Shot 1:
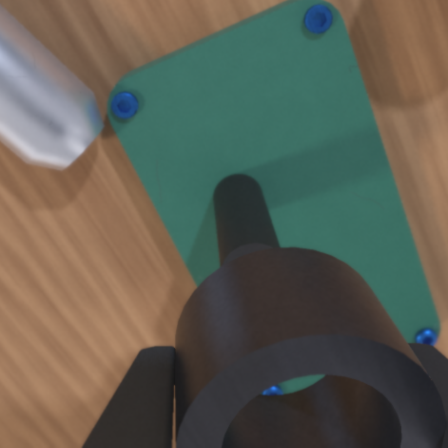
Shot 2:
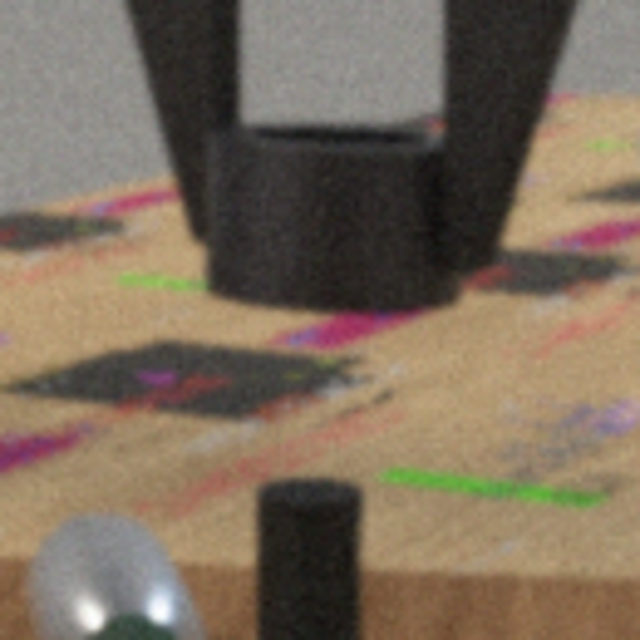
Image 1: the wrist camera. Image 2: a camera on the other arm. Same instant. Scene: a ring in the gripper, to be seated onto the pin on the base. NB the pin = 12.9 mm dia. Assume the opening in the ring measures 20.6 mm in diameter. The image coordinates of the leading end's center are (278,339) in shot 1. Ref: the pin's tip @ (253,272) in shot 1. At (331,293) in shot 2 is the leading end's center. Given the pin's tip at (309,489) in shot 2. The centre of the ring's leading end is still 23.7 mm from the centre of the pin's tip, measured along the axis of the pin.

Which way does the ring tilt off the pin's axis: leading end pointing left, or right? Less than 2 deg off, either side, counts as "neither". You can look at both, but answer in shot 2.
Left
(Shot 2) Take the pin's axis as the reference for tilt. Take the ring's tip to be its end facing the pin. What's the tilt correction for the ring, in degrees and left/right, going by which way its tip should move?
2.6° right
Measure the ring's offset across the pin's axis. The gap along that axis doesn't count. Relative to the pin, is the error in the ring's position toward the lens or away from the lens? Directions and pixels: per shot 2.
Away from the lens
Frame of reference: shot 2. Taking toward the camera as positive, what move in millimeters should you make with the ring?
2.8 mm
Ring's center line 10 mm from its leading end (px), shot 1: (294,389)
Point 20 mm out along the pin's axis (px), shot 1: (268,343)
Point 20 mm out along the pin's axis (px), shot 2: (308,327)
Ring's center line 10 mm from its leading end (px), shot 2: (335,211)
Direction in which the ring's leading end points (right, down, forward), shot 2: [-0.02, 0.98, 0.19]
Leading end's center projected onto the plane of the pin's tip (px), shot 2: (332,484)
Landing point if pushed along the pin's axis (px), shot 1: (258,255)
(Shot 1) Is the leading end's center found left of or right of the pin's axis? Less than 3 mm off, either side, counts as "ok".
ok
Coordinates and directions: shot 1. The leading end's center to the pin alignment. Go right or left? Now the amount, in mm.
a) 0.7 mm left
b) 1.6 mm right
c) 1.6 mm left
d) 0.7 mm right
c
